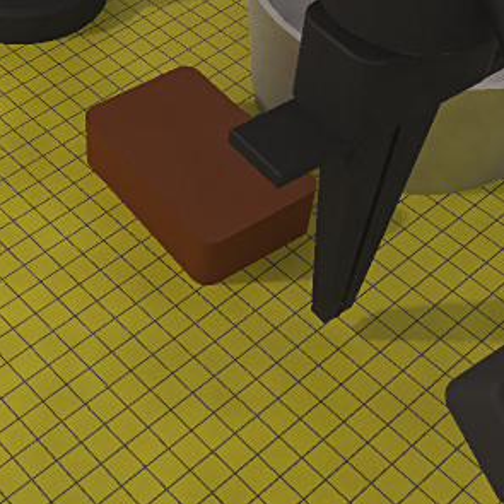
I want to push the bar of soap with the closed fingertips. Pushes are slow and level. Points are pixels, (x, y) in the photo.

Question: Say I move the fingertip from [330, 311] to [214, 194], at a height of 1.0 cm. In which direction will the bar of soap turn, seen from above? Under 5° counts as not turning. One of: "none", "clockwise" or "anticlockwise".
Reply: none
